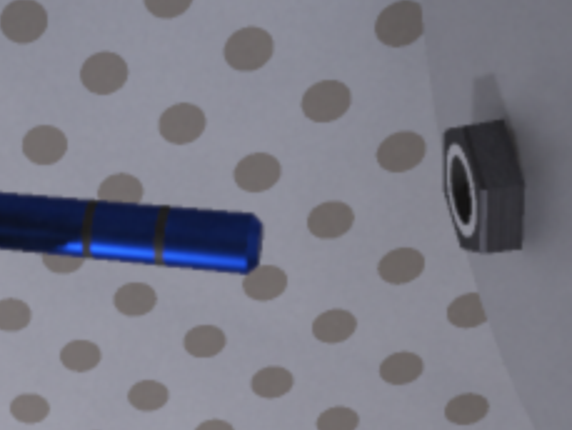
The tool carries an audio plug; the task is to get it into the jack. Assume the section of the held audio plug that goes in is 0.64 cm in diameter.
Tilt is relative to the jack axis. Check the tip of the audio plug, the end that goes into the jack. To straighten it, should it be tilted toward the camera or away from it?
Away from it
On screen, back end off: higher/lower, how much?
Higher, 14°
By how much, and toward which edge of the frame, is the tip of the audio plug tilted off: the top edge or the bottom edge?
14° toward the bottom edge
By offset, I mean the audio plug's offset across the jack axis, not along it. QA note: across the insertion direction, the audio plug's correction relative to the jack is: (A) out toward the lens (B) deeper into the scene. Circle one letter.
B
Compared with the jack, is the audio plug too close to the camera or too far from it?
Too close
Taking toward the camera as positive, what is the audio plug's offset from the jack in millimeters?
4 mm
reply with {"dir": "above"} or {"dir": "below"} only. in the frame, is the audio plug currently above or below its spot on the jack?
{"dir": "below"}
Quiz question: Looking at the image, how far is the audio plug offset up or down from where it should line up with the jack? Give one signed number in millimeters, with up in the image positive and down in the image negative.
-3 mm
